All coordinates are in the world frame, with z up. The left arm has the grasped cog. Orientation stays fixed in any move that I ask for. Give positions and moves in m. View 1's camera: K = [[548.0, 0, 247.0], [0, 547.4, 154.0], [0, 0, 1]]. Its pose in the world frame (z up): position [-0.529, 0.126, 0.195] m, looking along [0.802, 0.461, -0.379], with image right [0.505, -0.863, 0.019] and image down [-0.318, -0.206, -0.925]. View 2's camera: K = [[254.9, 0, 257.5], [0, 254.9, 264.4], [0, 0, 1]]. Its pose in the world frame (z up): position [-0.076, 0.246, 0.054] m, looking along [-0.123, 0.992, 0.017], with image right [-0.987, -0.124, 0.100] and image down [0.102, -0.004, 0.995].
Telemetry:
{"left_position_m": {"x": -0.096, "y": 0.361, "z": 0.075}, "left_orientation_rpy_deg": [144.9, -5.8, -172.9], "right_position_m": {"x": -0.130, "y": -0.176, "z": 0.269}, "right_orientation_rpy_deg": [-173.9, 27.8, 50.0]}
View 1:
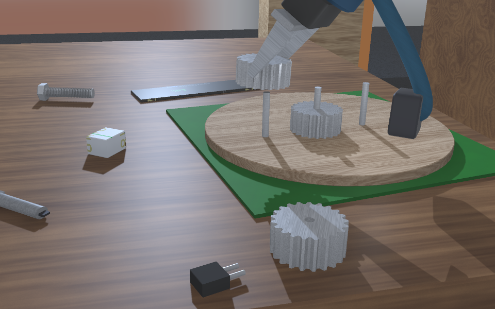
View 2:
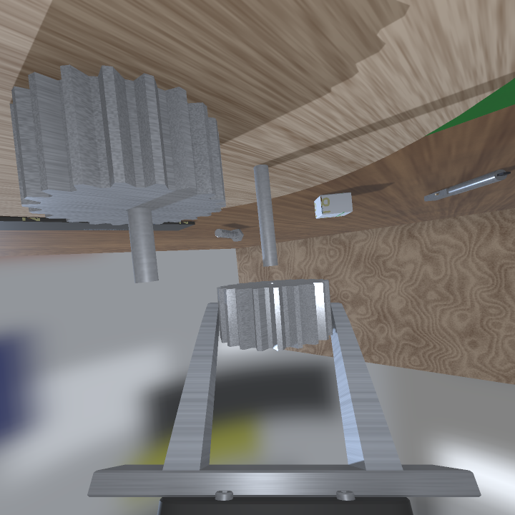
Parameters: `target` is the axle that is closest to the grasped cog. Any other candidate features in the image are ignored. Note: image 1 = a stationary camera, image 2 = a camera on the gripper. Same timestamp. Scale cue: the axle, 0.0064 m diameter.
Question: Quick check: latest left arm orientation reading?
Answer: [144.9, -5.8, -172.9]

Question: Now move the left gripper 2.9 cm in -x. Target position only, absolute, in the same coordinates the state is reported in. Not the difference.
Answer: {"x": -0.125, "y": 0.361, "z": 0.075}
